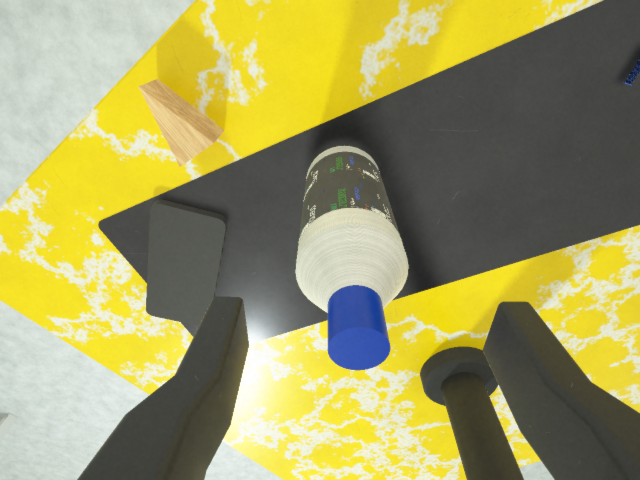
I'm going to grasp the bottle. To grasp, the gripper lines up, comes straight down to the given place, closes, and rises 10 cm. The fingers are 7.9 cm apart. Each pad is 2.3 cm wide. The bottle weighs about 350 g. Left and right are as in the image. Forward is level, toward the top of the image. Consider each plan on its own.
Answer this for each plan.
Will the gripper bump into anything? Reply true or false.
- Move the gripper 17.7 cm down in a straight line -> true
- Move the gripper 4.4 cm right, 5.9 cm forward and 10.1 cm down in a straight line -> false
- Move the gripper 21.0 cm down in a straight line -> true
